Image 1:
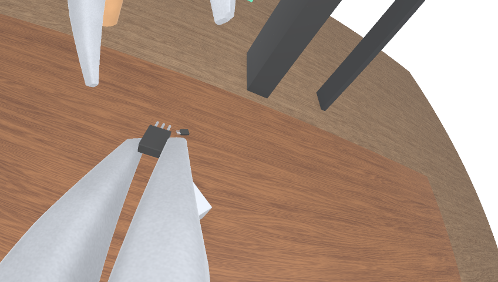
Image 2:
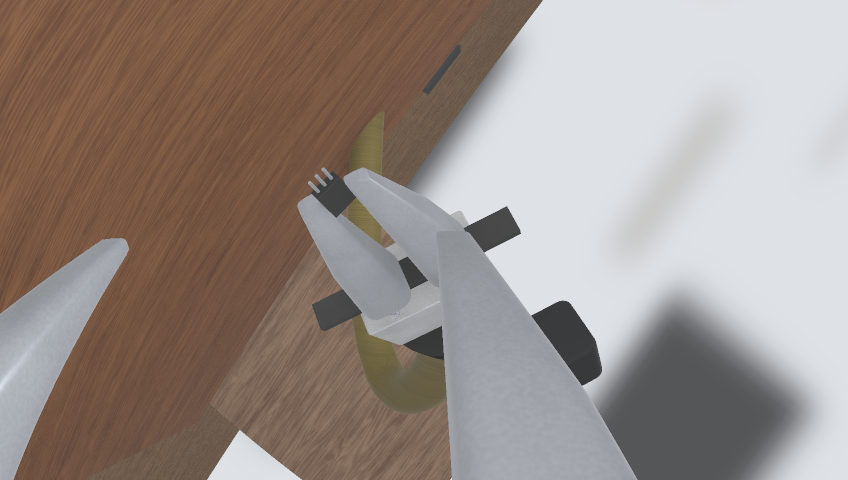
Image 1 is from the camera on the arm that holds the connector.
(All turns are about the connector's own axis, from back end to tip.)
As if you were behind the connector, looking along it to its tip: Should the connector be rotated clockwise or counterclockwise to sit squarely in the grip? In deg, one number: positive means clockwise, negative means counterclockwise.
-21
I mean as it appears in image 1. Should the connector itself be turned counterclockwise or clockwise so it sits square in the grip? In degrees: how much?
21° counterclockwise
